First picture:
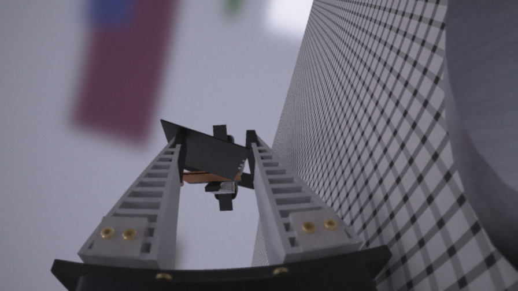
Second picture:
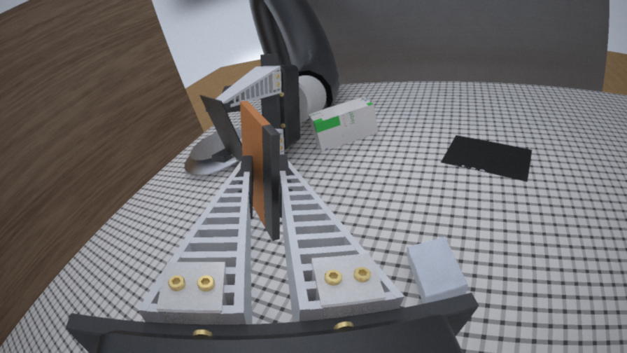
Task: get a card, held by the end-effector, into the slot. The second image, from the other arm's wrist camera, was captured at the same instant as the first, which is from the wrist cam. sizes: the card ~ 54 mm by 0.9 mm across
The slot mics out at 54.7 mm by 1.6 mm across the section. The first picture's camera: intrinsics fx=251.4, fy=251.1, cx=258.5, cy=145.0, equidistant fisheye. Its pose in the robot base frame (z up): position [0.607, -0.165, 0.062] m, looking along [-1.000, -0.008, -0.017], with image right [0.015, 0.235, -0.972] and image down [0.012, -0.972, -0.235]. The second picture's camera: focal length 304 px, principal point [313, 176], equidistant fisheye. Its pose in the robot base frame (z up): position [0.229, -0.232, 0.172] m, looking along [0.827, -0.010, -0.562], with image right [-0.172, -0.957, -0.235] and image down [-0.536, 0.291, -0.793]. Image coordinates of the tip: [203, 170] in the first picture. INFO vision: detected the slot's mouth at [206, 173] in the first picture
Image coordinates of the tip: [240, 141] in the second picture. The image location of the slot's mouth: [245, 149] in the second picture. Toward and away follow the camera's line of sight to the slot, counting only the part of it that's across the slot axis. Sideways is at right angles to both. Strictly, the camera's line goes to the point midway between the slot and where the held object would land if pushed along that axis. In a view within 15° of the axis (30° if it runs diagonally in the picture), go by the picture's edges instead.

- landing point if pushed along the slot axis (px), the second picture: [245, 149]
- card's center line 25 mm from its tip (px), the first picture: [204, 163]
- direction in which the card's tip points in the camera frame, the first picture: [-0.22, 0.32, 0.92]
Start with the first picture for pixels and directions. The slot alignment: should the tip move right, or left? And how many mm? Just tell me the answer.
0.2 mm left
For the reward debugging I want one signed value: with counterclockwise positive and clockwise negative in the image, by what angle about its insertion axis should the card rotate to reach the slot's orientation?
19°
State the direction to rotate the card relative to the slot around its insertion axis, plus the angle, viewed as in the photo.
counterclockwise, 19°
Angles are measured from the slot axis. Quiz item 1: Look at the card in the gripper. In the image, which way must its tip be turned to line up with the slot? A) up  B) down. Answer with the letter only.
A
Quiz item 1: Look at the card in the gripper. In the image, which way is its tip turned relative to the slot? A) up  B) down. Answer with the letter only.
B
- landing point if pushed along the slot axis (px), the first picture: [206, 172]
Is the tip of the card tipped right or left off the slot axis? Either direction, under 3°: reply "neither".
left
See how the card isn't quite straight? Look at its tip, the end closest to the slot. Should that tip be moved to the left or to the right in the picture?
Right
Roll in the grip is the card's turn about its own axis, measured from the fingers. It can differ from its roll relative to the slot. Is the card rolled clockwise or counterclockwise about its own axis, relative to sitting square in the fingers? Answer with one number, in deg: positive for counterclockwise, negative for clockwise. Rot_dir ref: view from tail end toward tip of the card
-19
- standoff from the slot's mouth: 11.1 mm
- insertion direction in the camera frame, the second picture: [0.47, 0.50, -0.73]
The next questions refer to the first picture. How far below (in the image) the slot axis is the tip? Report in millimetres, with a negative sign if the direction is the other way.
0.0
